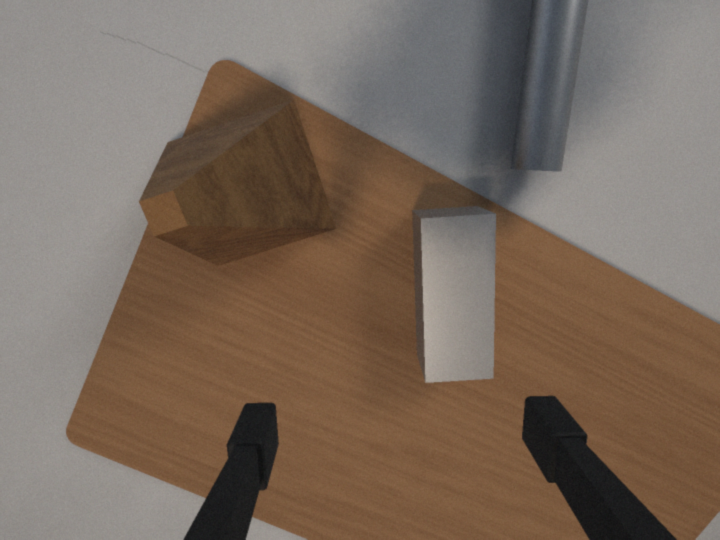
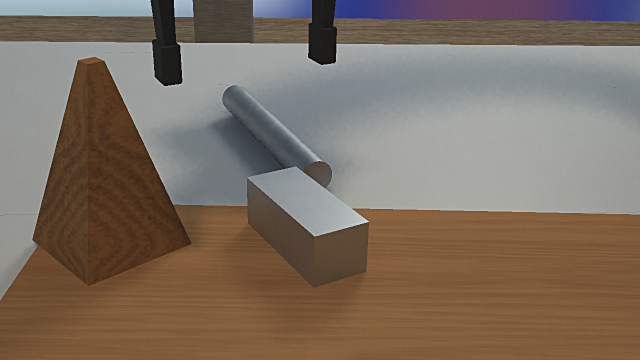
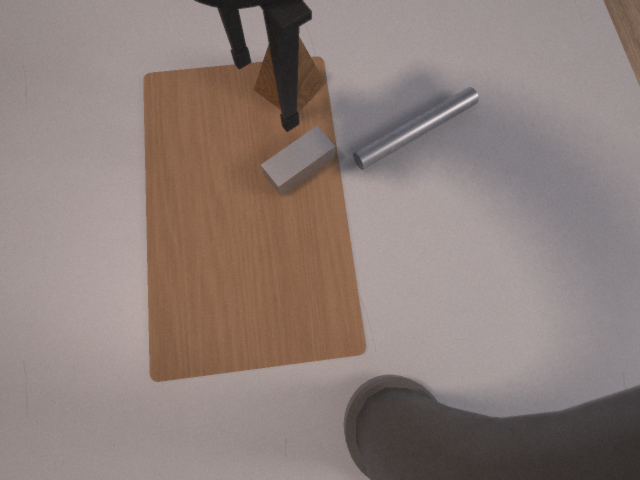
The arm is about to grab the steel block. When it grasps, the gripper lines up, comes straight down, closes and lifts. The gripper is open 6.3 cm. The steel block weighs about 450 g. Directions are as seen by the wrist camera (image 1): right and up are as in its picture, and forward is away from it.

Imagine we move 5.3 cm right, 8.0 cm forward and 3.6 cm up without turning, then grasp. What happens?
A finger hits the steel block on the way in.

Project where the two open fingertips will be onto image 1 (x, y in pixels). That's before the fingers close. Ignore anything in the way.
[431, 279] and [575, 275]
